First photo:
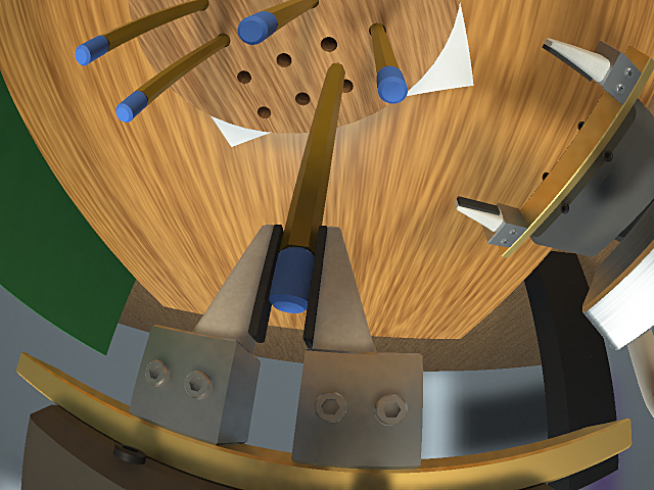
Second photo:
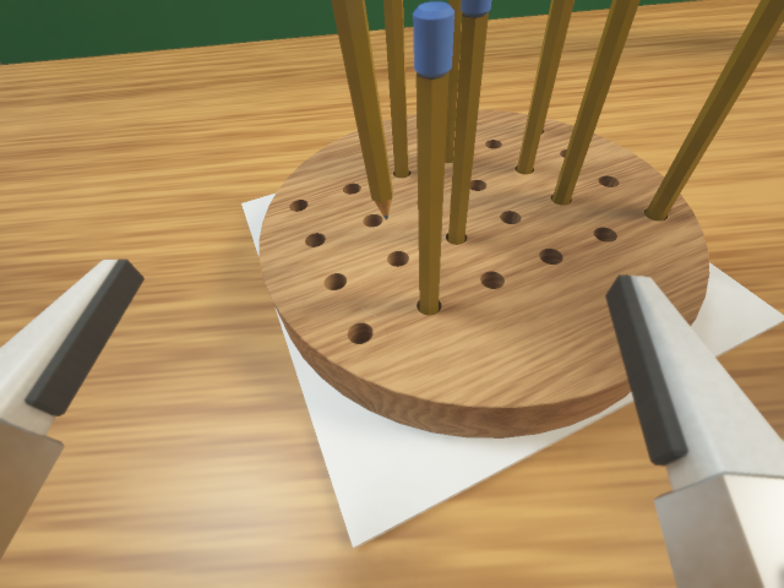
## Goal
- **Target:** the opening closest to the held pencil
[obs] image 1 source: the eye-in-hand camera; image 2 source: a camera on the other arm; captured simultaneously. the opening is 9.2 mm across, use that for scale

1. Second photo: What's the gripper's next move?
Tilt the held pencil's rear end 4 degrees to the right, pivoting on its leading end. Shift the held pencil 3 mm to the right and 7 mm away from the viewer. Then slide it straight in.
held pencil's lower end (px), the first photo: (338, 63)
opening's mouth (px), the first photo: (328, 44)
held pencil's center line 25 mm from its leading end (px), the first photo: (333, 83)
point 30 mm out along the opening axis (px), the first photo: (322, 58)
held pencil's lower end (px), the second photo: (386, 219)
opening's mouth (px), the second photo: (398, 258)
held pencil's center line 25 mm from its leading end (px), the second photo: (375, 154)
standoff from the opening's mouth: 27 mm
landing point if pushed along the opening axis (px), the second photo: (391, 271)
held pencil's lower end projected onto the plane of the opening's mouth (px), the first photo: (341, 50)

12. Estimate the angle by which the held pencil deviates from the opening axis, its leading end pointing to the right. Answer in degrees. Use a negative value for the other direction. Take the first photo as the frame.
0

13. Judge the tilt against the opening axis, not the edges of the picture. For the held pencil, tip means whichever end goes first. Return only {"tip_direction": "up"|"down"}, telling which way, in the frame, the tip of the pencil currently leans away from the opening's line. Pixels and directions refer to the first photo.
{"tip_direction": "up"}

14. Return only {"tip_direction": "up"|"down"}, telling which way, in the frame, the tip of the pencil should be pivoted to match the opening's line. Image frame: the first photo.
{"tip_direction": "down"}
